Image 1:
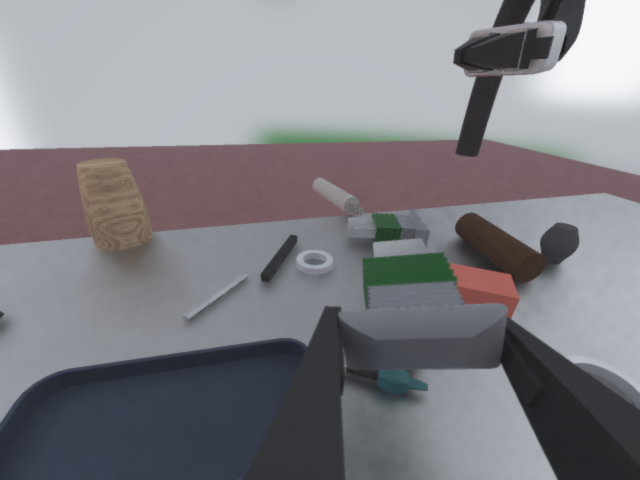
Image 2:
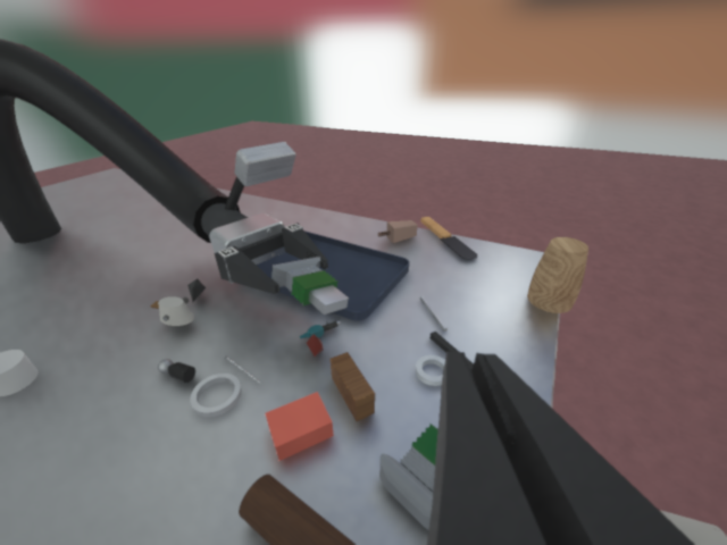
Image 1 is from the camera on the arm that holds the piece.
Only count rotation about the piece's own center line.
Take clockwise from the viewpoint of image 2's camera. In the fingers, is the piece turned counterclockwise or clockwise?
clockwise
